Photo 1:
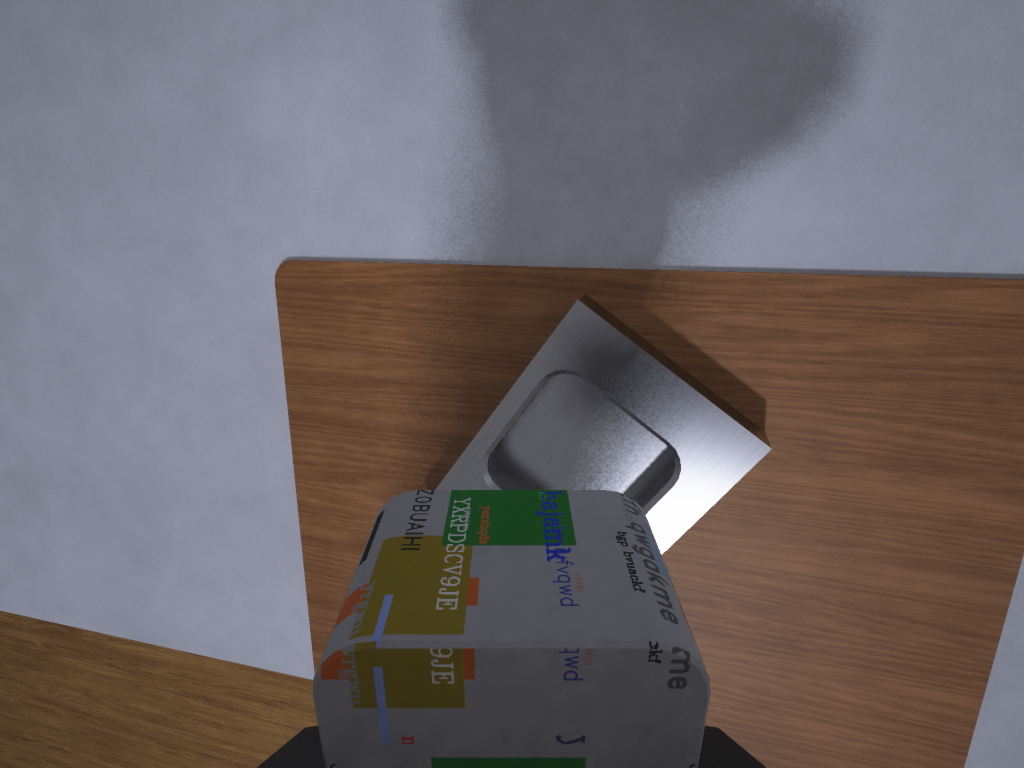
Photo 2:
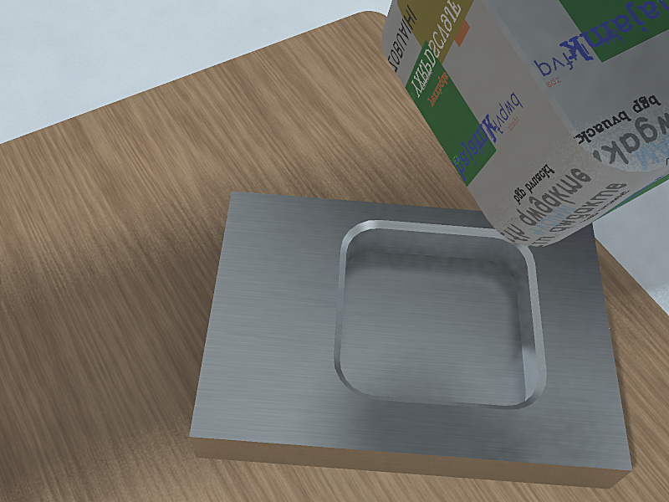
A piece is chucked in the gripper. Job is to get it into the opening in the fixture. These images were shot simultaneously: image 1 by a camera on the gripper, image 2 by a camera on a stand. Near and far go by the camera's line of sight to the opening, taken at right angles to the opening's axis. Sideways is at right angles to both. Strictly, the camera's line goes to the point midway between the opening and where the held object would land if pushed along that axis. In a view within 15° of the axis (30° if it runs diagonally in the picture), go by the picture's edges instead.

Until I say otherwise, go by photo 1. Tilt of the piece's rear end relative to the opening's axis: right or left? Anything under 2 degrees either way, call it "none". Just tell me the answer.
right
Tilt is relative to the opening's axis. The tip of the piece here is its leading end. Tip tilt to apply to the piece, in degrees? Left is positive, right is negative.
-17.8°
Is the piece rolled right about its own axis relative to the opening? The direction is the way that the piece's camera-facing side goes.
no
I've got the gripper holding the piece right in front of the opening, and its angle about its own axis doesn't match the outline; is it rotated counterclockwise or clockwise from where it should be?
It's rotated 34.5° counterclockwise from where it should be.
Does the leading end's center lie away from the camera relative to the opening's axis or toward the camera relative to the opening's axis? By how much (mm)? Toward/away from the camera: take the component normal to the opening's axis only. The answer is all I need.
toward, 8.4 mm
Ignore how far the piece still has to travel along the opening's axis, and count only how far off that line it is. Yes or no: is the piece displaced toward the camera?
Yes
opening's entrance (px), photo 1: (575, 468)
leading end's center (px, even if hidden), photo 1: (511, 599)
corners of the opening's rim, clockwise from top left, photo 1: (560, 363), (687, 463), (589, 564), (476, 471)
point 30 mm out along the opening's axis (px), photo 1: (559, 503)
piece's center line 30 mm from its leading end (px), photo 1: (511, 724)
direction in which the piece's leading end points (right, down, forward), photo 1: [0.00, -0.35, 0.94]
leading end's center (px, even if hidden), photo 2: (552, 81)
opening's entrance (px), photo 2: (439, 307)
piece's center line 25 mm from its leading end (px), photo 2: (608, 13)
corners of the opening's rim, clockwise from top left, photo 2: (348, 222), (526, 236), (543, 405), (338, 390)
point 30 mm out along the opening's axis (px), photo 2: (457, 255)
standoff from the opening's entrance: 93.4 mm
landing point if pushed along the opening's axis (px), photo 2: (464, 302)
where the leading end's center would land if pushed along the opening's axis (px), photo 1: (582, 449)
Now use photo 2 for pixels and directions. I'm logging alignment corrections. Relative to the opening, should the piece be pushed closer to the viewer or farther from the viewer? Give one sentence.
It should be pushed closer to the viewer.
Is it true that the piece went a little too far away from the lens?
Yes
